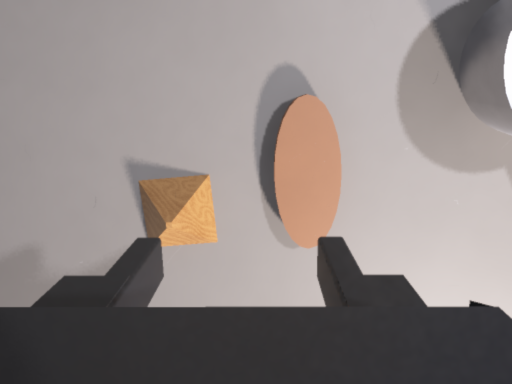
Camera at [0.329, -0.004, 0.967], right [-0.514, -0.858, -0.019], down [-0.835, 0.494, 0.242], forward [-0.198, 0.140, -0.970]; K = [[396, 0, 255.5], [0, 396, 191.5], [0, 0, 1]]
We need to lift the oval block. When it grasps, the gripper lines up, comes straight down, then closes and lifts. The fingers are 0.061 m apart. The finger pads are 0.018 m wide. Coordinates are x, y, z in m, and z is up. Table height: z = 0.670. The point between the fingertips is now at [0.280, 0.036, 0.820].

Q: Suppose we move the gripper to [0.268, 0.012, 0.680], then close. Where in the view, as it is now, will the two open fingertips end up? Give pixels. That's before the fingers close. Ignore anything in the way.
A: [245, 178] and [327, 177]

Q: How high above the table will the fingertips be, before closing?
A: 0.010 m

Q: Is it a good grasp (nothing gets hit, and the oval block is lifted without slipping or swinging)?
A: No
